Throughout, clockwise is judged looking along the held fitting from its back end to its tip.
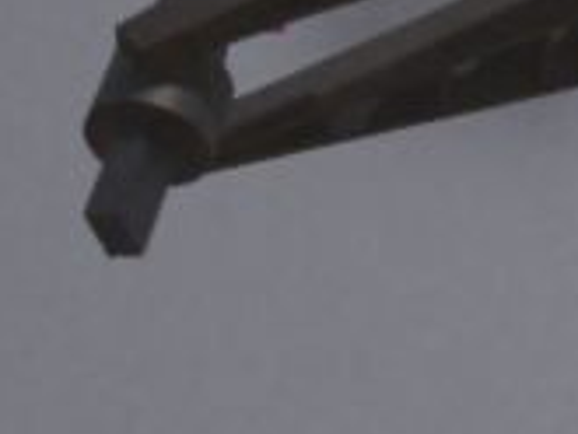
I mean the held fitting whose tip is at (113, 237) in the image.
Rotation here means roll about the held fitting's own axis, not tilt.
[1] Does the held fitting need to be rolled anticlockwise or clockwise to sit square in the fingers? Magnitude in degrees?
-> 16° anticlockwise
